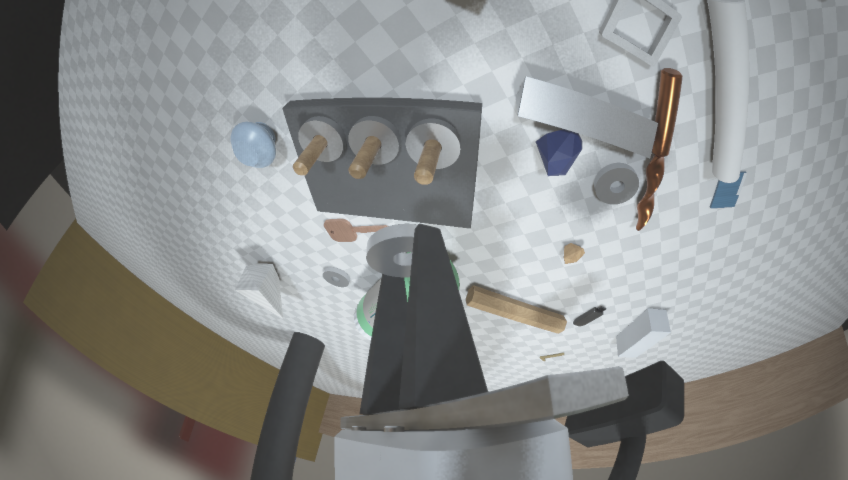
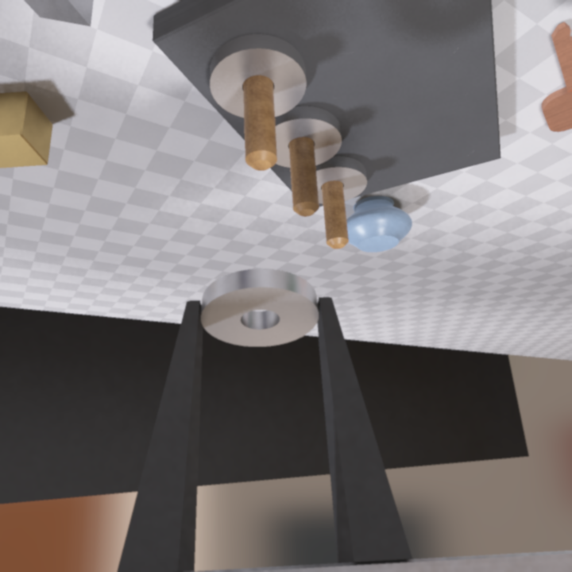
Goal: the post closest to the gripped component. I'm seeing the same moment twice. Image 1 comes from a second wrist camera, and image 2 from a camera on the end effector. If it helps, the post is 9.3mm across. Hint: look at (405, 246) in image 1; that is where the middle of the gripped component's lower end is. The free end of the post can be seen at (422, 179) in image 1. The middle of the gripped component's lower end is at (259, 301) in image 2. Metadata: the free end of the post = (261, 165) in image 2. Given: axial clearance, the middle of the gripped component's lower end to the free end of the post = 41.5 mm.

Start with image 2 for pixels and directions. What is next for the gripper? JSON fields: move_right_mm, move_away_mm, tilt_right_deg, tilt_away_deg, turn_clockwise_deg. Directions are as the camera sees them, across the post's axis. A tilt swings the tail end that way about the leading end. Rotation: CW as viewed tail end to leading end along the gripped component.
{"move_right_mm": 1.8, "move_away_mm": 0.9, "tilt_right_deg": 0, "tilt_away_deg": 15, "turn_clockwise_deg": 0}
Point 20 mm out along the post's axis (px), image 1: (413, 208)
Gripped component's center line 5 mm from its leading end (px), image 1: (406, 257)
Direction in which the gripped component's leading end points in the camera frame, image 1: [-0.05, -0.83, 0.55]
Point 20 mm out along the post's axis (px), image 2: (263, 227)
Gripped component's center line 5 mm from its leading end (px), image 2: (260, 318)
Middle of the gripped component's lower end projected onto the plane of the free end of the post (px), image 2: (255, 163)
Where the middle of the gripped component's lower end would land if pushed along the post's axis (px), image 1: (426, 177)

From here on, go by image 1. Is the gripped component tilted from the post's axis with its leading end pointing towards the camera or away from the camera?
Towards

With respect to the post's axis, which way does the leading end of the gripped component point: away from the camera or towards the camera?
Towards
